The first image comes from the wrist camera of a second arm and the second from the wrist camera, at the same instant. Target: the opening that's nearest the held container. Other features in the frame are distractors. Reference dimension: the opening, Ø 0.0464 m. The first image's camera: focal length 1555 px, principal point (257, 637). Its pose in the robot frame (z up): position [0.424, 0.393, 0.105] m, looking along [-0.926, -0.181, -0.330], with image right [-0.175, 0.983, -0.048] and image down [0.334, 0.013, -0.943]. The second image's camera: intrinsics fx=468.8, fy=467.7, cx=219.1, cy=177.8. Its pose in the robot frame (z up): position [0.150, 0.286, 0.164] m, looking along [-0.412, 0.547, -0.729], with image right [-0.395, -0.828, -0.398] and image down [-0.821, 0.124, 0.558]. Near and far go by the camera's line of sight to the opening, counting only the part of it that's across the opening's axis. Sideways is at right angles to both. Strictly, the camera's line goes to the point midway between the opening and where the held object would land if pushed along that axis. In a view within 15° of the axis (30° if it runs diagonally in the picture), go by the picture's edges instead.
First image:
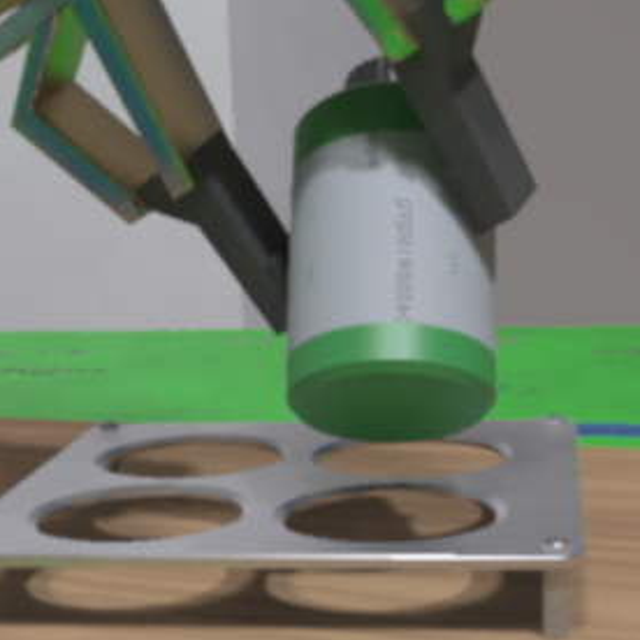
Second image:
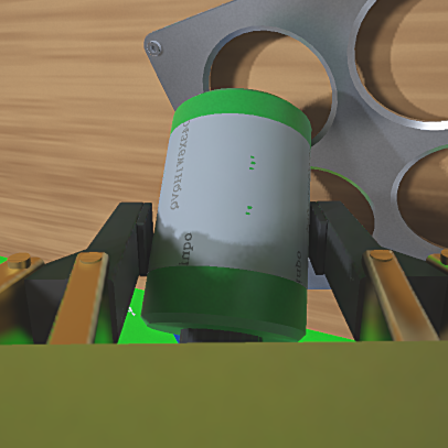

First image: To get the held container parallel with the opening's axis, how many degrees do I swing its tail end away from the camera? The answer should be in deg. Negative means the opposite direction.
-33
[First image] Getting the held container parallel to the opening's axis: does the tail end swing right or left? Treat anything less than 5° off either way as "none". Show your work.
Leading end at (390, 410)
50 mm back along its center line: (393, 195)
If it were straight, that would be at (385, 163)
The difference has a component of 7.3 px right
At about 4.79 px/mm, that's 7.3 / 4.79 = 1.5 mm
Its tail end leans asin(1.5 / 50) = 2° that way, so its leading end points left
=> none
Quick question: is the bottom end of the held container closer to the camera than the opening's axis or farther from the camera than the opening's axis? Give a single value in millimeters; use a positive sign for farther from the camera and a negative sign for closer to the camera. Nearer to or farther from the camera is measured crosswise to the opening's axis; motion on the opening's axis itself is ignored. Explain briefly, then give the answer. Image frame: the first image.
The first image: leading end at (390, 410), opening at (389, 510)
The second image: leading end at (241, 124), opening at (266, 95)
Let g be the gap along the axis, d the offset away from the first image's camera, and s the offset to the right in the first image
s ≈ 0.7 mm
In the first image it looks 21.2 mm out along the axis: 0.97 g + 0.26 d = 21.2
In the second image it looks -0.8 mm across the axis (right is positive): 0.87 d - 0.49 s = -0.8
Solving: g = 22.0 mm, d = -0.5 mm
=> -0.5
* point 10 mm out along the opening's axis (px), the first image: (388, 465)
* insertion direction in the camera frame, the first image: [0.05, 0.94, 0.33]
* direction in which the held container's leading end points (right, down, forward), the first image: [-0.03, 0.97, -0.23]
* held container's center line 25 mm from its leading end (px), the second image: (235, 195)
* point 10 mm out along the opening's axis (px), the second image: (256, 108)
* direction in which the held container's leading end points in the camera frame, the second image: [0.10, -0.91, 0.40]
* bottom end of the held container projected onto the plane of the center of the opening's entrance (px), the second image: (264, 95)
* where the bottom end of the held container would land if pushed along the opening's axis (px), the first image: (392, 511)
